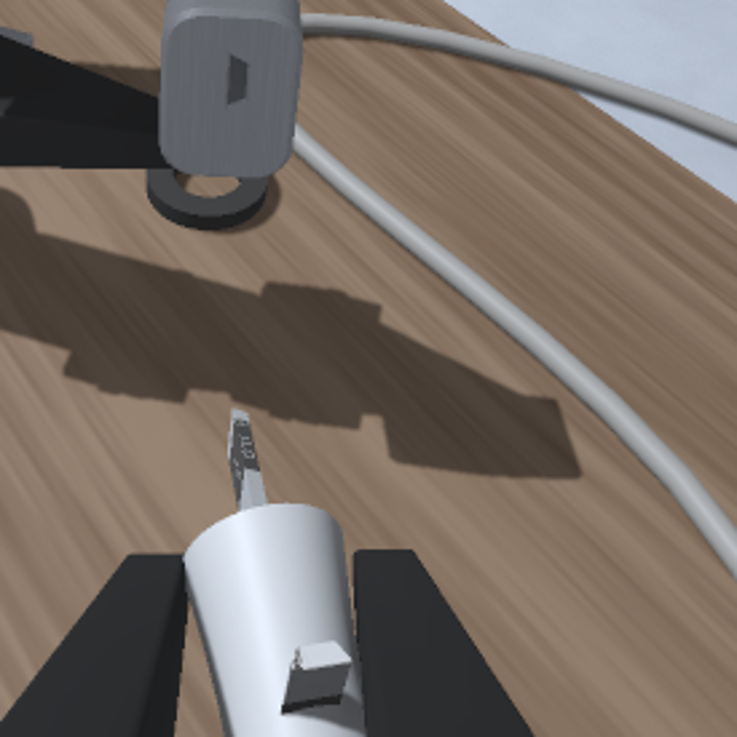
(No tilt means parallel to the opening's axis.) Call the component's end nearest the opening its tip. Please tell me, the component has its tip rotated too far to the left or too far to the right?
Too far to the left.
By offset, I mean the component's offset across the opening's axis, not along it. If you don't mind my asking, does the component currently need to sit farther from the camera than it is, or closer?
closer
